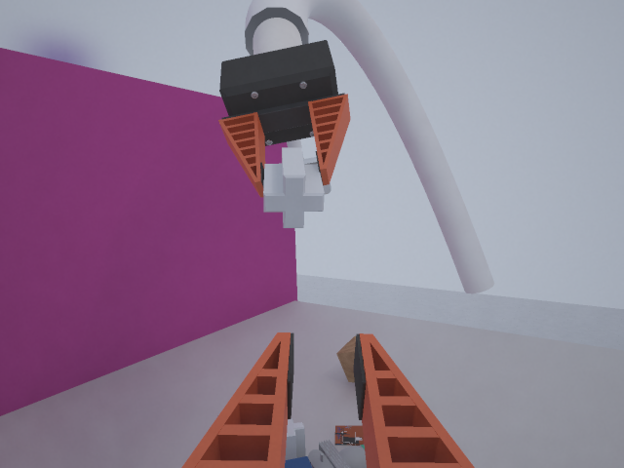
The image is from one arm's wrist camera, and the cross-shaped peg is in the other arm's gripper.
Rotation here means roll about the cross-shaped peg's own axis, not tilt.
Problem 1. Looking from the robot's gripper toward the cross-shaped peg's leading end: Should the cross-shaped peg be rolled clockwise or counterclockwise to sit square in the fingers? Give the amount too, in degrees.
13 degrees clockwise
